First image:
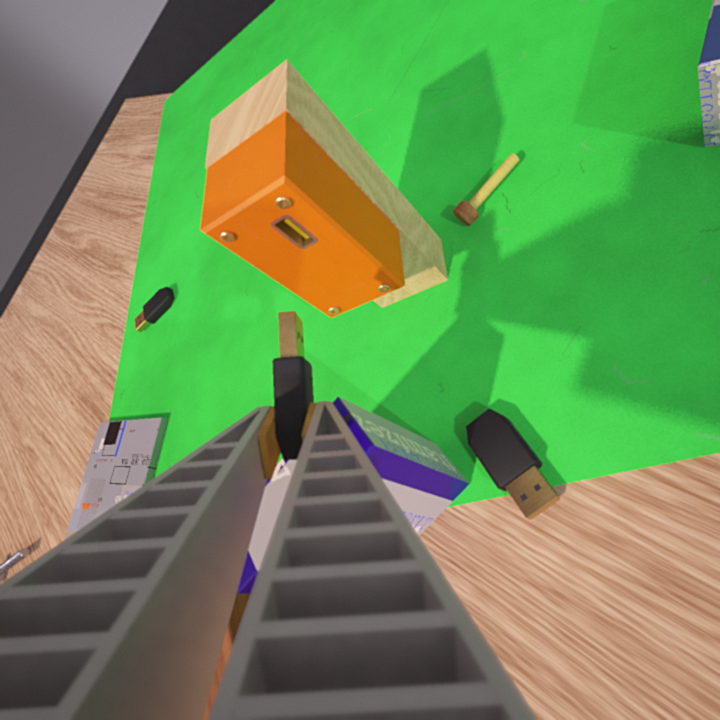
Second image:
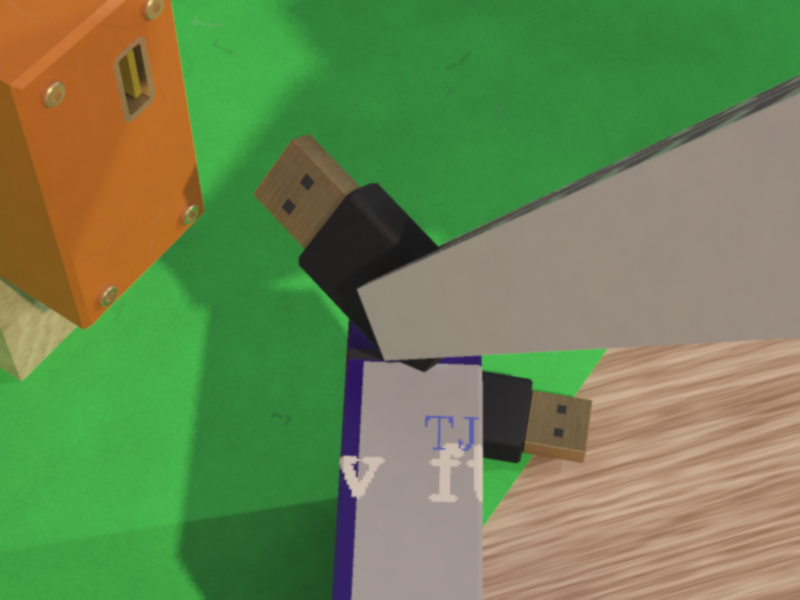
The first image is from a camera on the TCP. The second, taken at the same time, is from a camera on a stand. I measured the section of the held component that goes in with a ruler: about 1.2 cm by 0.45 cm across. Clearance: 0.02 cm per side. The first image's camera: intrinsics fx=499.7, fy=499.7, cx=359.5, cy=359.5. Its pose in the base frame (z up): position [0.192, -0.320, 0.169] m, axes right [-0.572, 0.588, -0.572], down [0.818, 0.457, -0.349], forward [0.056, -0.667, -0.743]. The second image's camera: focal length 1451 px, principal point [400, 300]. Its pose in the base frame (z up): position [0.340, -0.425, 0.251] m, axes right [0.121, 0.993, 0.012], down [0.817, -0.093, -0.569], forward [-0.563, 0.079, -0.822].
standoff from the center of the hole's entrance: 29 mm
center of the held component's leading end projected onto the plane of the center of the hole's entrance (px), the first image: [291, 232]
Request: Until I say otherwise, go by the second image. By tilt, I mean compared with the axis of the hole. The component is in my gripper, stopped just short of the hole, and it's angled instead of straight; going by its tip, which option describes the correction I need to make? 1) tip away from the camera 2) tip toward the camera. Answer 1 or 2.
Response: 1
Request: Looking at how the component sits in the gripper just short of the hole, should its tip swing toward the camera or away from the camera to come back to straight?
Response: Its tip should swing 8° away from the camera.
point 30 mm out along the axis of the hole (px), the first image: [294, 320]
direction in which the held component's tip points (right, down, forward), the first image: [-0.07, -0.99, 0.16]
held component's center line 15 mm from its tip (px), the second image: [348, 236]
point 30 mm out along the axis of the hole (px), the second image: [288, 167]
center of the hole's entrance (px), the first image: [294, 232]
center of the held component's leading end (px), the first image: [290, 316]
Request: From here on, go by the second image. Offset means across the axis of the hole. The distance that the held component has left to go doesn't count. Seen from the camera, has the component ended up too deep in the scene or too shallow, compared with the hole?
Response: Too shallow
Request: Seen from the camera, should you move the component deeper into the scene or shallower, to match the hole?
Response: Deeper
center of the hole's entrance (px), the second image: [134, 80]
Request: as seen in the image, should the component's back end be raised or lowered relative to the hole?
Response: it should be raised.
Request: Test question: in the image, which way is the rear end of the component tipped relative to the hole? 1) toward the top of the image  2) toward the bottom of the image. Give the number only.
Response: 2
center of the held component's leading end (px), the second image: [280, 163]
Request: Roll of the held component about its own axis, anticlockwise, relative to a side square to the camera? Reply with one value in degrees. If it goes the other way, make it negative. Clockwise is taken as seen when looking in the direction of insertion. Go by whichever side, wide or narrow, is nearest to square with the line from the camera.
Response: 33
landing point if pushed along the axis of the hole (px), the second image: [131, 79]
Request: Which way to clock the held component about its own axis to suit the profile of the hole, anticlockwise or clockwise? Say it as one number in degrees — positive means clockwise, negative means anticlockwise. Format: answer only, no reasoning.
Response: -31
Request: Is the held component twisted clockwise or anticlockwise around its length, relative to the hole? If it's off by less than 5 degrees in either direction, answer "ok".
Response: clockwise
